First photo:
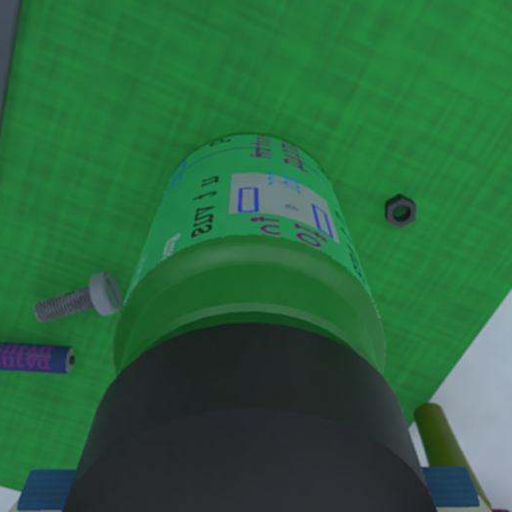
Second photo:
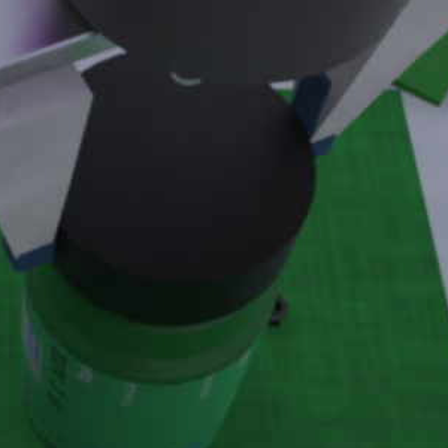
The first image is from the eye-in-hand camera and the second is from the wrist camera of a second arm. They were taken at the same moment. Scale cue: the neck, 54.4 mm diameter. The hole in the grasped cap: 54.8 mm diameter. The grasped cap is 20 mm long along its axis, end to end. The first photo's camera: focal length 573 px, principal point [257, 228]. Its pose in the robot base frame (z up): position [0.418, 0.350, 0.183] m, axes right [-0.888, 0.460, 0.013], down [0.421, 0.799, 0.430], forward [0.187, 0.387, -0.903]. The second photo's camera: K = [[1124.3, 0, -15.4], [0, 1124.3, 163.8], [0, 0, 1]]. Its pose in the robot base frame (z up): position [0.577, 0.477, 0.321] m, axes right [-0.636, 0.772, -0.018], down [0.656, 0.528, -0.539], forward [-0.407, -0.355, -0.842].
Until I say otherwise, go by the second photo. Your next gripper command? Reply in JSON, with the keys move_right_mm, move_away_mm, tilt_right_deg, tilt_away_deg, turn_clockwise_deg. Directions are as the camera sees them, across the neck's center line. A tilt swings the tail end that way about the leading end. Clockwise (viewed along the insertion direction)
{"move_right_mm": 0.0, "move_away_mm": 0.1, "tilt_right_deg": 0, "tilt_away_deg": 0, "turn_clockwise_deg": 0}
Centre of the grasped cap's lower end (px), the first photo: [249, 451]
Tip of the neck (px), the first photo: [249, 422]
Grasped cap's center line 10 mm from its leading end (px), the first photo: [249, 497]
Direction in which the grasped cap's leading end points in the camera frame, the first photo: [-0.01, -0.43, 0.90]
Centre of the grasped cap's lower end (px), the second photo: [163, 206]
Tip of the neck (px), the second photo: [159, 221]
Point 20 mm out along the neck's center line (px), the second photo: [170, 175]
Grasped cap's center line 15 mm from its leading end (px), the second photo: [171, 170]
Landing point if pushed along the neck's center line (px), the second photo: [159, 222]
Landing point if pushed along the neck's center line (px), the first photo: [249, 423]
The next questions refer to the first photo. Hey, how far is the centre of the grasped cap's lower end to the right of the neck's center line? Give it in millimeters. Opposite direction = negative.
0.0
